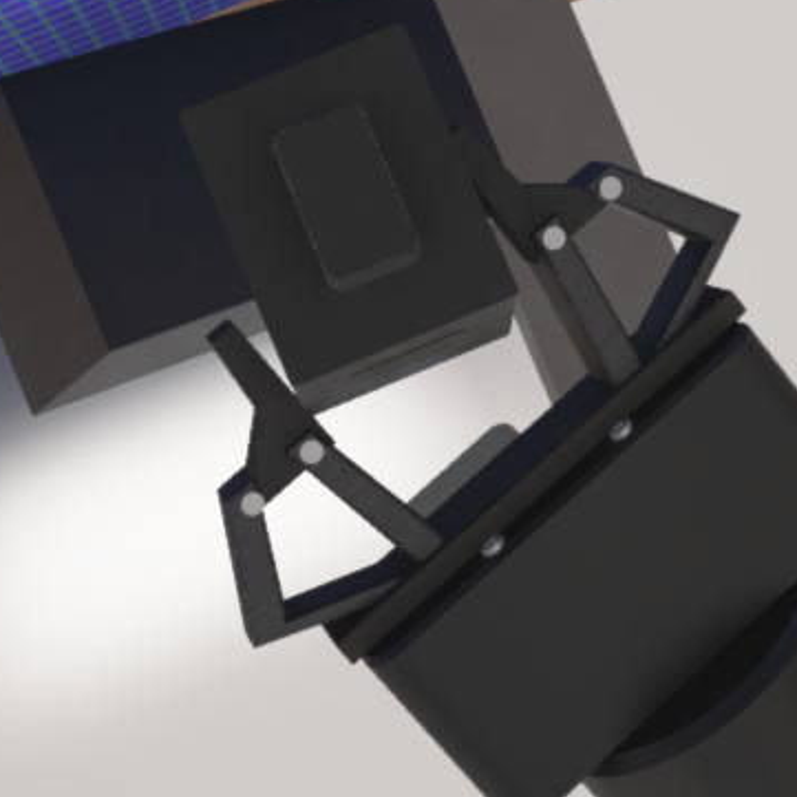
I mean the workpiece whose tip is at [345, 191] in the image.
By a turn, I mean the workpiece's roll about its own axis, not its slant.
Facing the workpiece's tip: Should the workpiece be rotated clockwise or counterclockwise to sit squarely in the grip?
counterclockwise
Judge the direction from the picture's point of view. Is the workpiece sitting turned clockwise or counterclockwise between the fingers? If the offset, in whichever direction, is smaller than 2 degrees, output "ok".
clockwise
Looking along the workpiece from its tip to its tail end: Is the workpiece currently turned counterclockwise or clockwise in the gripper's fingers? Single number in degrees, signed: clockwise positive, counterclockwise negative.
19.0
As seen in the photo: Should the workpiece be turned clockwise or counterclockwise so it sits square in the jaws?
counterclockwise
